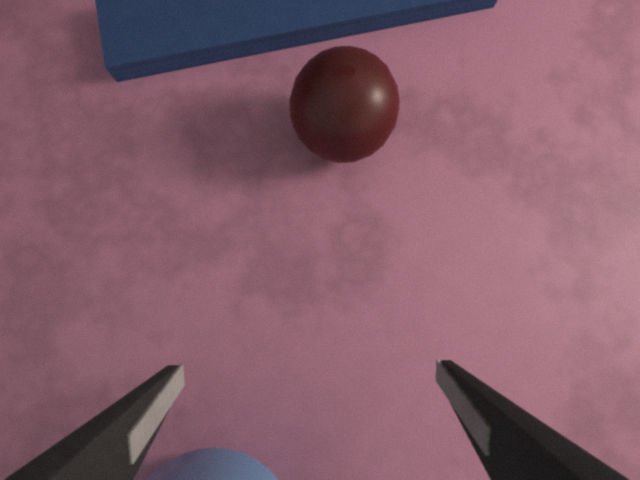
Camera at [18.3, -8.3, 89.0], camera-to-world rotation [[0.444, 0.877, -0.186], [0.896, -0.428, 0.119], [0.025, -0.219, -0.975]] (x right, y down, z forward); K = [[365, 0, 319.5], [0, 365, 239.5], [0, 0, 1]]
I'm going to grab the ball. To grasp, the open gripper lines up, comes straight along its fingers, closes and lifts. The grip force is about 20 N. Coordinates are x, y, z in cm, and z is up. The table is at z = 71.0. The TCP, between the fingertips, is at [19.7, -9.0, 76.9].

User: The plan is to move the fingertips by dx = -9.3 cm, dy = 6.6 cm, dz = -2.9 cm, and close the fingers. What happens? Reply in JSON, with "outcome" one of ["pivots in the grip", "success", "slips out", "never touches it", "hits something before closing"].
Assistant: {"outcome": "success"}
